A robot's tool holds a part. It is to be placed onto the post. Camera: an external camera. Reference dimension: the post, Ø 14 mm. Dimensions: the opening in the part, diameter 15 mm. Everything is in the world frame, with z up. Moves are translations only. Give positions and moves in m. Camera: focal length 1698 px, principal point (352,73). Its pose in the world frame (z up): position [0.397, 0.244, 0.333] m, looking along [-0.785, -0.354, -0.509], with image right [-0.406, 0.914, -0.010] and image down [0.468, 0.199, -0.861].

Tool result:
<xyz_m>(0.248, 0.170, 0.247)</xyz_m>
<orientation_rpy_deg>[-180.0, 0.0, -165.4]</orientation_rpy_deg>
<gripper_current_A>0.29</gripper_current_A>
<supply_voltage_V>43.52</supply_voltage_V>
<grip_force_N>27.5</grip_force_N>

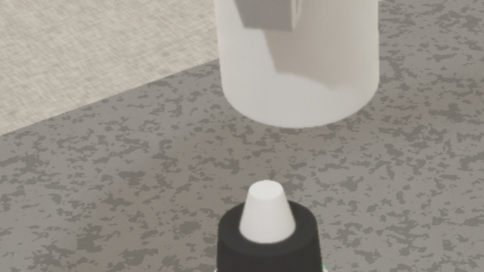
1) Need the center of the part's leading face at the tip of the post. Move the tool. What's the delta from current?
(-0.003, -0.007, -0.019)
